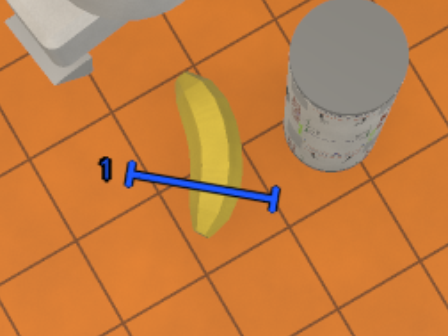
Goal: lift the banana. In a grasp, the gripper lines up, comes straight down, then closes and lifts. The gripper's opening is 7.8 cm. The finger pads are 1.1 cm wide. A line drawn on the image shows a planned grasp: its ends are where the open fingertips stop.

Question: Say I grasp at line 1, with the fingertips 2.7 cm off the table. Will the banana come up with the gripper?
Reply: No
